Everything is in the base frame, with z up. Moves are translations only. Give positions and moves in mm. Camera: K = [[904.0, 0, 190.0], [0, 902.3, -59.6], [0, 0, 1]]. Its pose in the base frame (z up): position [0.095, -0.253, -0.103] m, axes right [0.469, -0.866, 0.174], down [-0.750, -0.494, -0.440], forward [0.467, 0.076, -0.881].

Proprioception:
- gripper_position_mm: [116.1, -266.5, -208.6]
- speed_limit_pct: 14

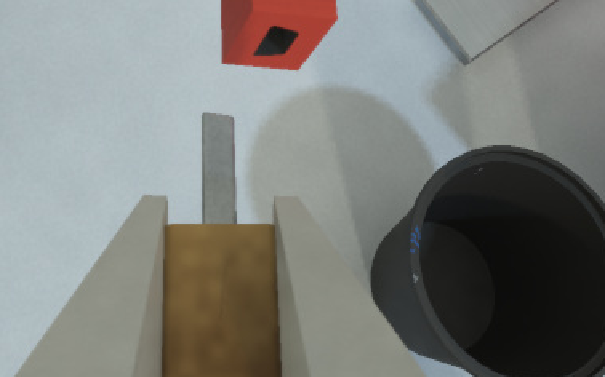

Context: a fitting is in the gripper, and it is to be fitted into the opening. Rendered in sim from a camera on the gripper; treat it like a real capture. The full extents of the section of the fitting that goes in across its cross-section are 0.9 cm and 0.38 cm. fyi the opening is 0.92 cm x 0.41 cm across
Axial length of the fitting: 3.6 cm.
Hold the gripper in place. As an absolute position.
[116.1, -266.5, -208.6]
